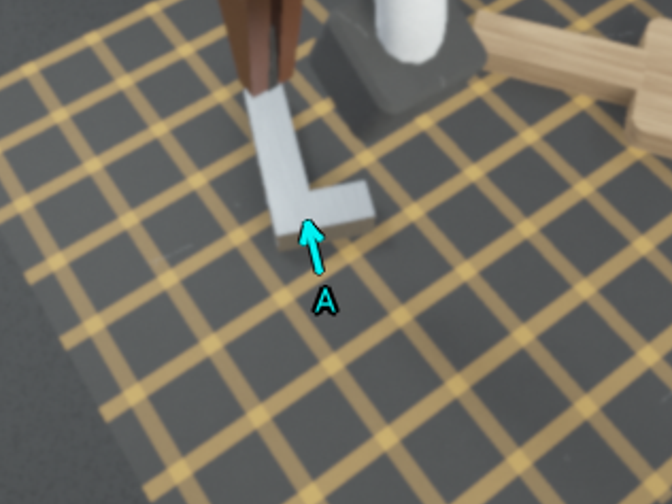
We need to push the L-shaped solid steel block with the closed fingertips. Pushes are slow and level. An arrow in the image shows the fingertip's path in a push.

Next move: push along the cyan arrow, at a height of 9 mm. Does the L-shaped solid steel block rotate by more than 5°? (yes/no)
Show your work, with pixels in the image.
The push goes from (319, 271) to (307, 223).
In the image, it goes mostly up.
The center of mass is at (294, 175).
The push's line passes through the center of mass.
Pushing up, through the center of mass, slides it with almost no turn.
Answer: no
